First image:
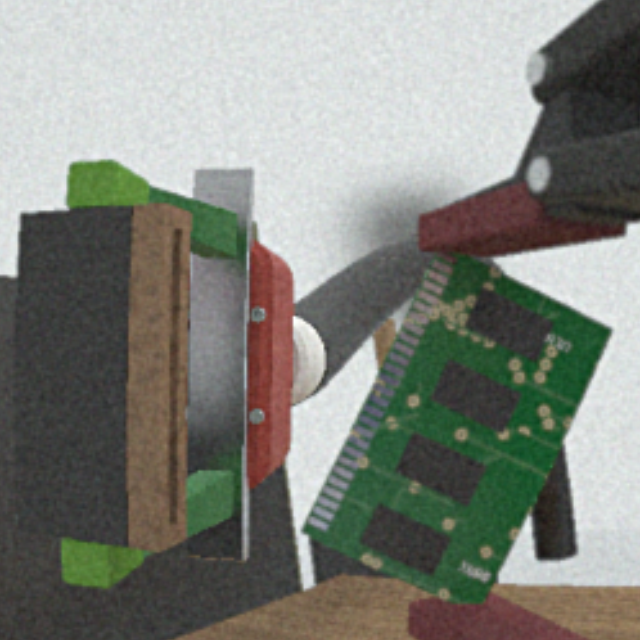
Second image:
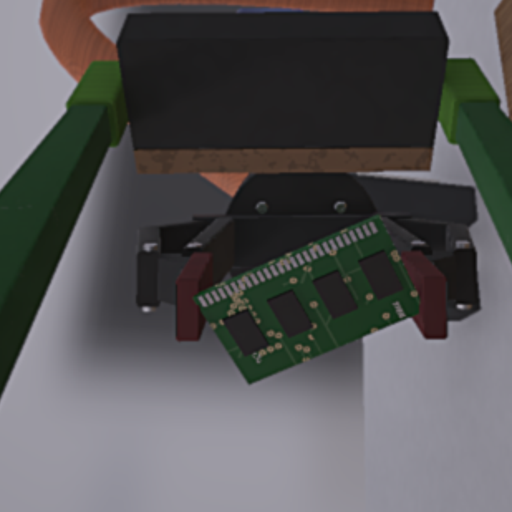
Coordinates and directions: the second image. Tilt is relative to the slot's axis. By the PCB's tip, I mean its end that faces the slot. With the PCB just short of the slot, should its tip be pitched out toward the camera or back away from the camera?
Out toward the camera
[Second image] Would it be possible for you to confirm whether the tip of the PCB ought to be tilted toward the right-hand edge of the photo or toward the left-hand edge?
It ought to be tilted toward the right-hand edge.
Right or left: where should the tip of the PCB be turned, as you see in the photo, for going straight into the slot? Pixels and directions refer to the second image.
right
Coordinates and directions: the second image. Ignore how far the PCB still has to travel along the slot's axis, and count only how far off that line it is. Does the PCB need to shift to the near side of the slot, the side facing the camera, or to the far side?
near
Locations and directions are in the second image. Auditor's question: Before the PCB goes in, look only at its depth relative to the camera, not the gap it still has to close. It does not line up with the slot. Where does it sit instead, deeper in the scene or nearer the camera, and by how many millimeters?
Deeper in the scene, 4.7 mm
